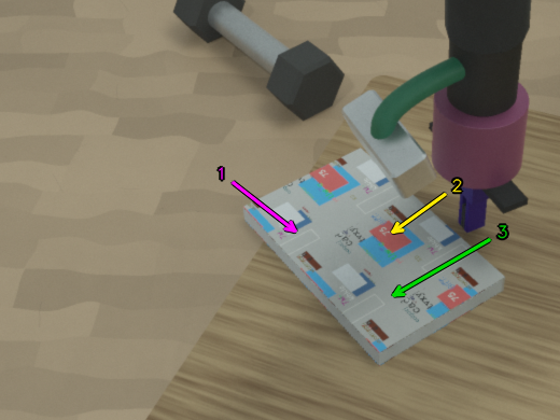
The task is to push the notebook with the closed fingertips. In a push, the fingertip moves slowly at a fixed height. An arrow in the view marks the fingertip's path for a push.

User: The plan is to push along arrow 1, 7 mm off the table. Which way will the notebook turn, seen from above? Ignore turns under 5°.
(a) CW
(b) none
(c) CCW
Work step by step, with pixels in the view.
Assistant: The push goes from [233, 182] to [294, 230].
In the view, it goes mostly right.
The center of mass is at [369, 247].
The push's line passes below the center of mass.
Pushing right, below the center of mass, turns it counterclockwise.
Answer: c
